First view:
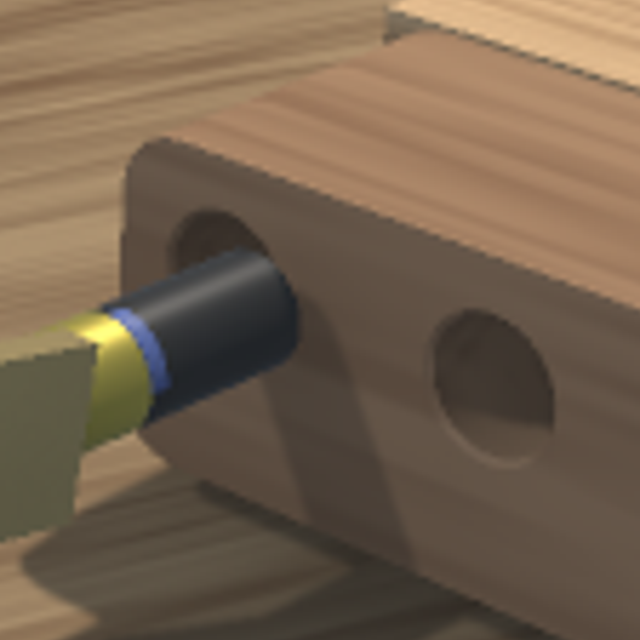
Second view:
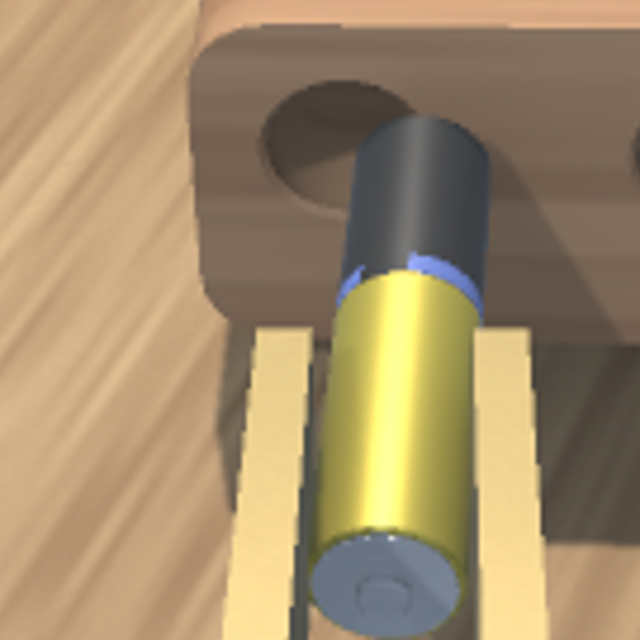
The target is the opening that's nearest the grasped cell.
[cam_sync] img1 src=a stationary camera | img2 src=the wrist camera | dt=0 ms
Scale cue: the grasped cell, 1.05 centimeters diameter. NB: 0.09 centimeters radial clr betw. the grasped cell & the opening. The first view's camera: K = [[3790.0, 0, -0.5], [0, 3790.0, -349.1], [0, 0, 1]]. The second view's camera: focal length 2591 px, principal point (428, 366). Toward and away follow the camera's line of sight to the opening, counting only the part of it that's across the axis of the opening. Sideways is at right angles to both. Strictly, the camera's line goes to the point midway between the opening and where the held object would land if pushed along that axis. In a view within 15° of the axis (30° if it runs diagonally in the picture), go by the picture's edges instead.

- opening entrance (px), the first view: (223, 283)
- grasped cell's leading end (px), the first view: (257, 307)
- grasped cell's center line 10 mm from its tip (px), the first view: (177, 342)
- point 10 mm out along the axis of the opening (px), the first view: (147, 318)
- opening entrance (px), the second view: (345, 151)
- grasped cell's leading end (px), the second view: (423, 167)
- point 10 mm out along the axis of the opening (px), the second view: (339, 233)
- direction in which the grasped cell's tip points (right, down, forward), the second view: [0.05, -0.67, 0.74]
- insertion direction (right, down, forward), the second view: [0.02, -0.67, 0.74]
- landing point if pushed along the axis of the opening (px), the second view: (424, 146)
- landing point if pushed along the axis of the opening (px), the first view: (277, 298)

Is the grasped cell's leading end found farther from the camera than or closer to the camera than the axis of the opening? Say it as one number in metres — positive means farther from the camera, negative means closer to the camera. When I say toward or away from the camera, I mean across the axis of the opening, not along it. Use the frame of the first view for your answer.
-0.005

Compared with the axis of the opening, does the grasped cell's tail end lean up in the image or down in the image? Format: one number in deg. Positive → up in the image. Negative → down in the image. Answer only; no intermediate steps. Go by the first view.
1

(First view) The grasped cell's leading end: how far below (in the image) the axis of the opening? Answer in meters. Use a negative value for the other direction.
0.003

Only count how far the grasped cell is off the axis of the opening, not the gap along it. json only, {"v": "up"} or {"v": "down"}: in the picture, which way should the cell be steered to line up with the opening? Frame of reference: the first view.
{"v": "up"}
